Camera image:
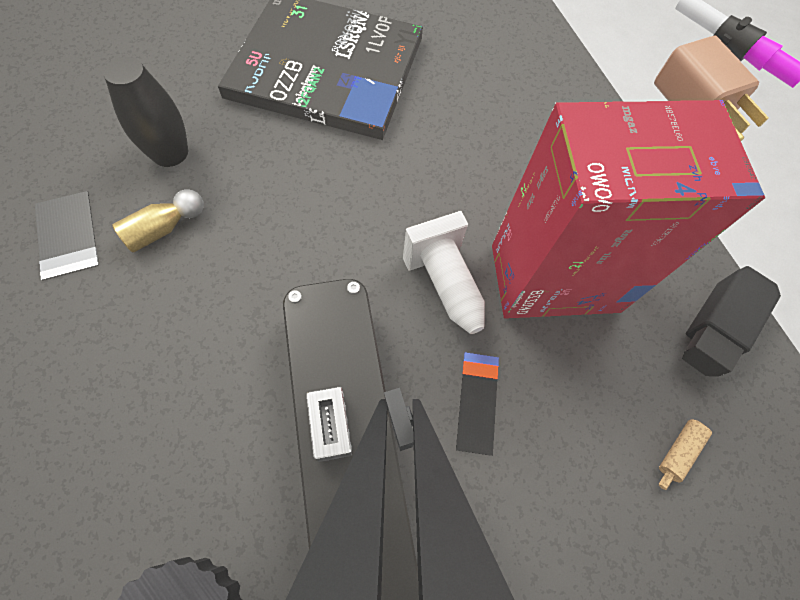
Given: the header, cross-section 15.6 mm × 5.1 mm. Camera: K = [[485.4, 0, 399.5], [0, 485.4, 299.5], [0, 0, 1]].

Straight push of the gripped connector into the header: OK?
No. Swing the gripped connector's rear end 3 degrees right, pivoting on its tip. Twist it 6 degrees clockwise, as seen from its rear end. Shift the gripped connector 25.2 mm left and 2.3 mm up in the image. Then push it straight in.
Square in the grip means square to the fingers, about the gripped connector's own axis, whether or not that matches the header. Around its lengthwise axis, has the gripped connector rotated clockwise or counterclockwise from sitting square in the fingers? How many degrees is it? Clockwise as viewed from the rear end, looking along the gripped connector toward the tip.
17 degrees counterclockwise
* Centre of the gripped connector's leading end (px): (399, 428)
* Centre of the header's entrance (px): (328, 421)
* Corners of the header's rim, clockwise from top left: (318, 400), (332, 398), (338, 442), (323, 445)
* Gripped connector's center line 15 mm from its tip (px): (399, 422)
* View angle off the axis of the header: 11 degrees
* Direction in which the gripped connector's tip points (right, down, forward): [0.00, 0.37, 0.93]
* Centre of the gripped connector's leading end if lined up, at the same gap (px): (327, 420)
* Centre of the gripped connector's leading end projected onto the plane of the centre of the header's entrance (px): (399, 428)
